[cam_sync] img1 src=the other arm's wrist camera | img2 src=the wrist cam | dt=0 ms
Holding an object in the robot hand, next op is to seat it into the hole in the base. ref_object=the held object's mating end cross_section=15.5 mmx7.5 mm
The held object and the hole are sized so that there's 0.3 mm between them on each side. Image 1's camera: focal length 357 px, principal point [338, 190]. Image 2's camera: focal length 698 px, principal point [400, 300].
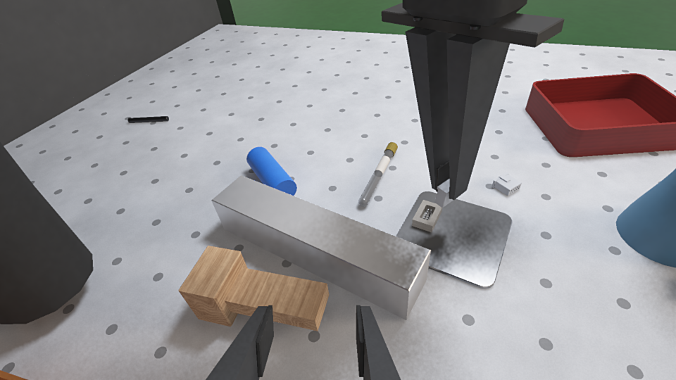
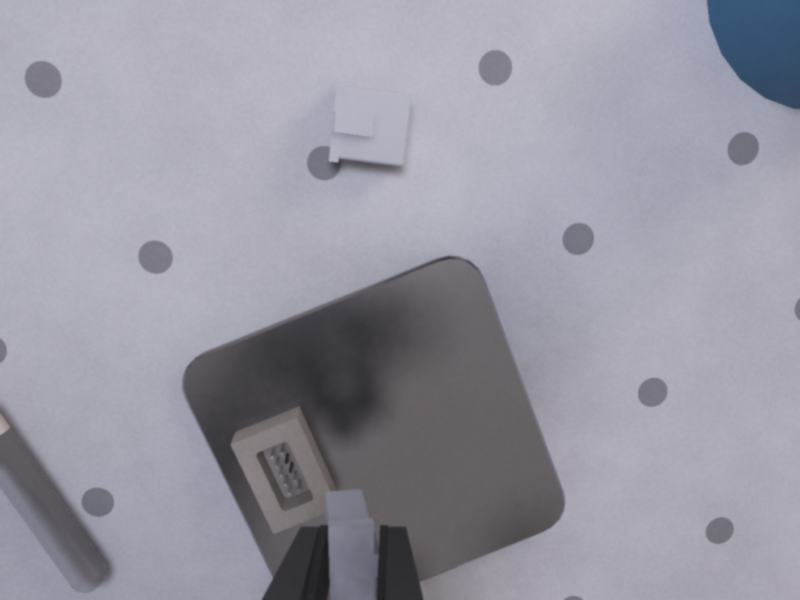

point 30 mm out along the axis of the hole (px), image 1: [431, 184]

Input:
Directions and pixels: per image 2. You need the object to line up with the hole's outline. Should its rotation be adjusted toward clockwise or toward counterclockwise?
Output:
It should be adjusted toward counterclockwise.

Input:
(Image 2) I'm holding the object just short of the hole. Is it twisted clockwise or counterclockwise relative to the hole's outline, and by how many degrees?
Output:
Clockwise, 21 degrees.
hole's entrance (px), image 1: [427, 212]

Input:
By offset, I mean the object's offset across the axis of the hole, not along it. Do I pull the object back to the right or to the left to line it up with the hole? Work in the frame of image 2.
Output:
left

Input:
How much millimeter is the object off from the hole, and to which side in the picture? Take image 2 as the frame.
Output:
14 mm to the right
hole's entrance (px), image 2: [285, 476]
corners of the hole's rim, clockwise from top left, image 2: [254, 453], [287, 440], [314, 499], [282, 512]
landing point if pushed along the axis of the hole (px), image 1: [441, 221]
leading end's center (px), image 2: [344, 526]
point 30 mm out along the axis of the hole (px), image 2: [271, 546]
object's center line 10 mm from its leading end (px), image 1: [448, 190]
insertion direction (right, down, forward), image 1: [0.08, 0.73, 0.67]
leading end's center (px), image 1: [445, 200]
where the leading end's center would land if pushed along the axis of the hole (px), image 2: [344, 475]

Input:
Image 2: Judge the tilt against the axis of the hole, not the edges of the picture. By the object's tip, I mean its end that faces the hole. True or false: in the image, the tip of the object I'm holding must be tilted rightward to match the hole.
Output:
True

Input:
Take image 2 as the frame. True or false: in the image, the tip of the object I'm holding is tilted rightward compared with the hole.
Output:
False

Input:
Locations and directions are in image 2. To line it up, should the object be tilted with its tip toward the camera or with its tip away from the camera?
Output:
Tilt it 2° with its tip toward the camera.
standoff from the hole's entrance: 23 mm
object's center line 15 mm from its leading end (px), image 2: [351, 565]

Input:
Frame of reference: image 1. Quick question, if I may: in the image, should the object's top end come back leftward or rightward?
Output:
It should come back 5° leftward.
